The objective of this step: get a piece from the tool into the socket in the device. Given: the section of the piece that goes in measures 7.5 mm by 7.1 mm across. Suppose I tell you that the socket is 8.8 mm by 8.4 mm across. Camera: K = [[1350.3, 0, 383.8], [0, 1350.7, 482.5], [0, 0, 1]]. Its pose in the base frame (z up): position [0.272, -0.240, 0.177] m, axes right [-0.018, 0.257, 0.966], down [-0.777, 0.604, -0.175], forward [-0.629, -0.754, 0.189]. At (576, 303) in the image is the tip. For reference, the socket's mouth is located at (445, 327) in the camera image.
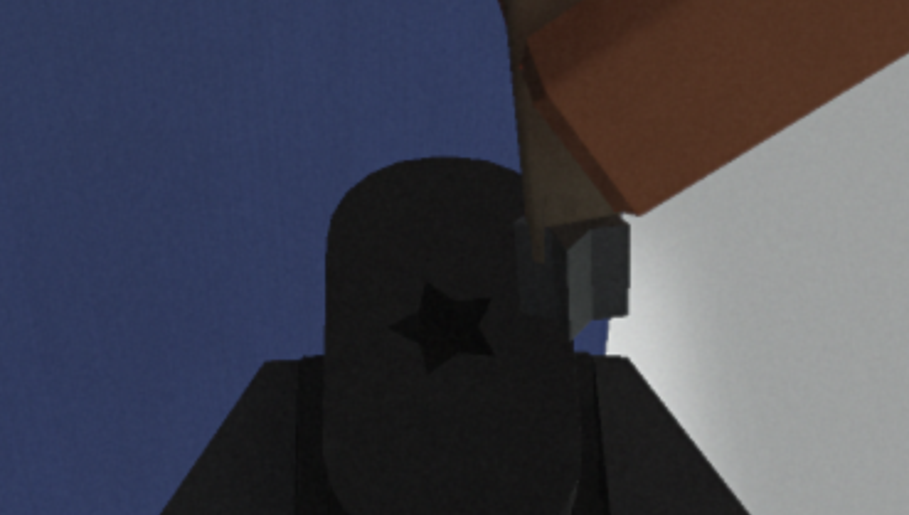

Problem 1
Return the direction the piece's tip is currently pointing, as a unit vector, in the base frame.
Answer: [-0.98, -0.14, 0.15]
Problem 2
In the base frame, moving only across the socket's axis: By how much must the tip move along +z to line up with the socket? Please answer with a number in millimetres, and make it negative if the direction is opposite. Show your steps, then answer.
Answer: Move right ≈ -9.3 mm, along [-0.06, 0.38, 0.92]
Move farther from the camera ≈ 3.3 mm, along [0.39, -0.84, 0.37]
z: -9.3 × 0.92 + 3.3 × 0.37 = -7.3 mm
Final answer: -7.3
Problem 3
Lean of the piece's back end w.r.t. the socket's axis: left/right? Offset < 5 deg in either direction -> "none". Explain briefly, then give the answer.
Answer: Tip at (576, 303)
10 mm back along its center line: (572, 186)
If it were straight, that would be at (593, 210)
The difference has a component of 22.7 px left
At about 15.92 px/mm, that's 22.7 / 15.92 = 1.4 mm
Its back end leans asin(1.4 / 10) = 8° that way, so its tip points right
Final answer: Left
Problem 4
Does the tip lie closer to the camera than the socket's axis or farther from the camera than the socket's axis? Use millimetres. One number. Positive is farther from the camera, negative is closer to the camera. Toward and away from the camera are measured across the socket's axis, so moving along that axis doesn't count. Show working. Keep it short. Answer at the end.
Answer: Tip at (576, 303), socket at (445, 327)
Gap along the axis ≈ 9.4 mm
Pushed straight in, it lands at (562, 376)
Its miss has a component of 36.6 px closer to the camera
Scale that way ≈ 11.01 px/mm
Offset = 36.6 / 11.01 = 3.3 mm
Final answer: -3.3
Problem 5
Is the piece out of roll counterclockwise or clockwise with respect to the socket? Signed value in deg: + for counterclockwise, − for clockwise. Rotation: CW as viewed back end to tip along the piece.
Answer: 8
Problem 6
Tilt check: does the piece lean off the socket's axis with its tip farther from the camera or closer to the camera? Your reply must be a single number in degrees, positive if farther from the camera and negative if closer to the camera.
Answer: -12
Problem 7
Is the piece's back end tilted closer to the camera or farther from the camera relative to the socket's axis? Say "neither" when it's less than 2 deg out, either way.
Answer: Farther
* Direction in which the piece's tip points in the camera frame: [0.13, 0.65, 0.75]
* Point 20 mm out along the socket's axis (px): (452, 149)
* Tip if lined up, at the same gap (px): (448, 252)
